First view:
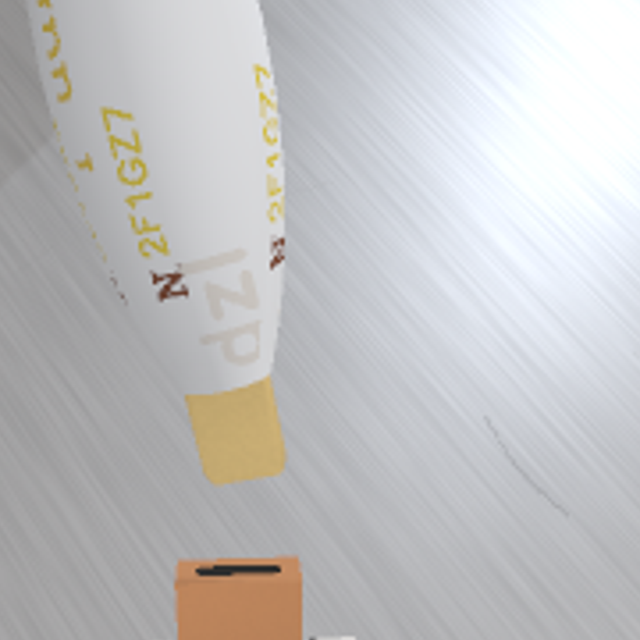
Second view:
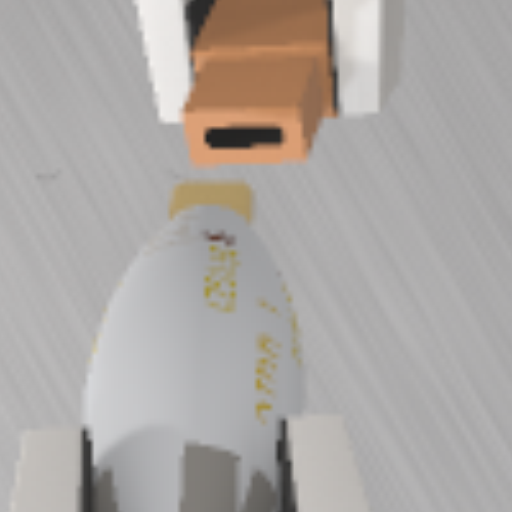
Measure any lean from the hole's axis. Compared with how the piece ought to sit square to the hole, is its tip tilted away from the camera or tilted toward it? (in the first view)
Away from the camera
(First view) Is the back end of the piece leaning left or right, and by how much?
Left, 11°
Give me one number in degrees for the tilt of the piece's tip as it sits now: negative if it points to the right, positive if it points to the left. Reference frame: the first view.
-11°
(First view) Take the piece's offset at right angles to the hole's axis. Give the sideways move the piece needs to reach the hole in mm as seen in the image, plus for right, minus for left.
-1.4 mm
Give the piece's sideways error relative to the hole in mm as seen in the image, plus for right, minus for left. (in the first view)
+1.4 mm
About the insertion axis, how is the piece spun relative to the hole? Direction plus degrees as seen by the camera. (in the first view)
CW 8°
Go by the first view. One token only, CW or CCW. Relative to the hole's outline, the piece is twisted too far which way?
CW
